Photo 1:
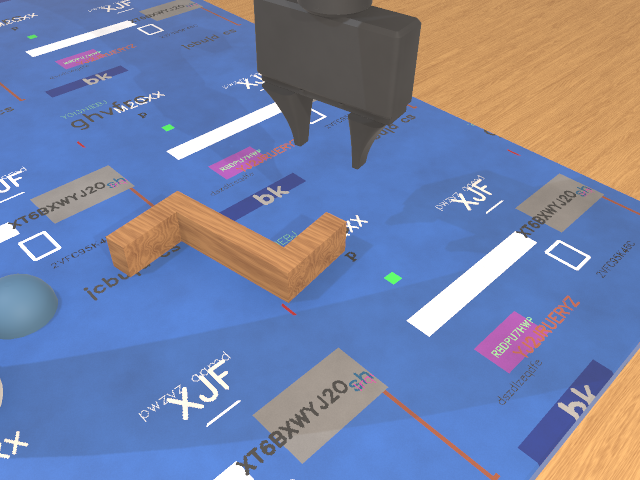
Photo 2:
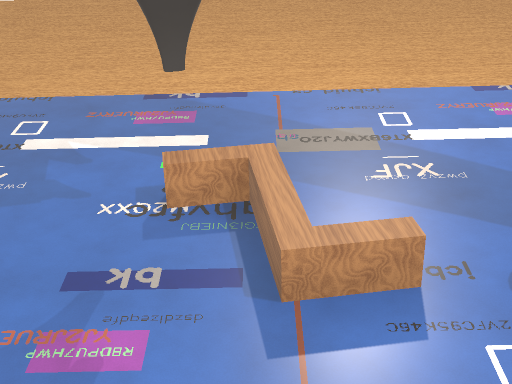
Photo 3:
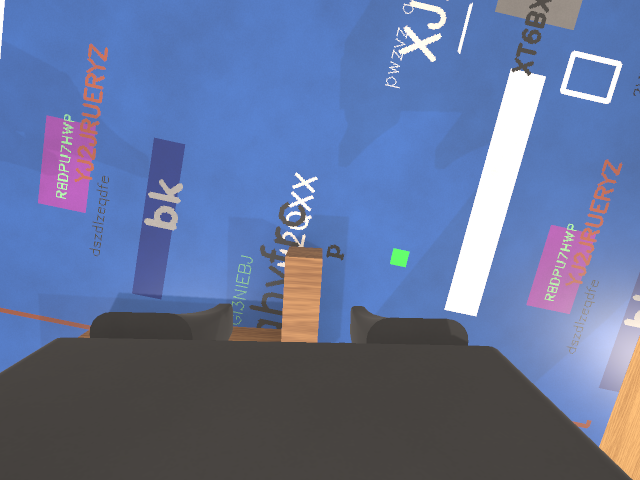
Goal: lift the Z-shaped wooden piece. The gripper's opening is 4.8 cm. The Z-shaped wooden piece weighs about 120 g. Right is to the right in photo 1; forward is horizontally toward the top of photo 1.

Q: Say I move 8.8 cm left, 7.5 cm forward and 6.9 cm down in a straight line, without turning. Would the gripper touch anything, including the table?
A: No.
